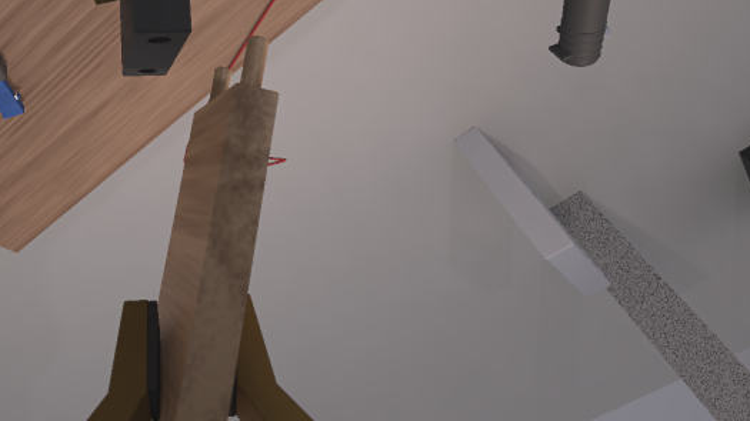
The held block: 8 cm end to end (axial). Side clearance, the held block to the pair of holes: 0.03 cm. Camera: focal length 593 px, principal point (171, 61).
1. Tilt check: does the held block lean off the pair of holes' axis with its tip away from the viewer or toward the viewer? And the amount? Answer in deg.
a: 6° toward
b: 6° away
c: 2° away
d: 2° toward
c

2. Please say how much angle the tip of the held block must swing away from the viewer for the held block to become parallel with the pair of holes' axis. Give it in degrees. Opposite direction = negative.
-2

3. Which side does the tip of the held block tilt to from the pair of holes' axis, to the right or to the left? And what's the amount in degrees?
14° right

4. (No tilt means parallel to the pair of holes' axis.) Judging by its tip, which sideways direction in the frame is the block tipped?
Right

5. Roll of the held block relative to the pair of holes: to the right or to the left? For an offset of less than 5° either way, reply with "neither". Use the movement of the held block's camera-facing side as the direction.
neither

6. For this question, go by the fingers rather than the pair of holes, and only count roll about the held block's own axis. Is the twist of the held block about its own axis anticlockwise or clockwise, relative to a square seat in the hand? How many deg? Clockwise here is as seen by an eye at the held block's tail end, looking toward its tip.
10° clockwise

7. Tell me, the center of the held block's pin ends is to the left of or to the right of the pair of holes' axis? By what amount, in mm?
19.5 mm right

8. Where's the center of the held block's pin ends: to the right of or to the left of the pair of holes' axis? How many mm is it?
19.5 mm right

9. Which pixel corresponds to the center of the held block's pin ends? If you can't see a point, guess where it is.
(239, 54)

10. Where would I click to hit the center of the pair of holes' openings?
(152, 57)

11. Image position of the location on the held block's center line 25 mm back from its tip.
(219, 166)

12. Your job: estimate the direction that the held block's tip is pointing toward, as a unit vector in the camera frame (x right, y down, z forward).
[0.20, -0.95, 0.25]

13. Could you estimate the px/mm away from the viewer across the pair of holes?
1.1

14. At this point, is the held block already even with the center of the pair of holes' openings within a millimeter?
yes

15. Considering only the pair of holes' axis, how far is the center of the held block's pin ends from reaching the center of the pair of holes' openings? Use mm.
0.7 mm

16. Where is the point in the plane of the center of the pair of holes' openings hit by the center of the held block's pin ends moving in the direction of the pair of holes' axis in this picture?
(239, 51)

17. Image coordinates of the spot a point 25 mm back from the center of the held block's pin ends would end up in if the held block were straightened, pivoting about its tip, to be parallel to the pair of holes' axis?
(248, 168)

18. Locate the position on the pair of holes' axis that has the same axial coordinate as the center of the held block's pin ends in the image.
(152, 60)
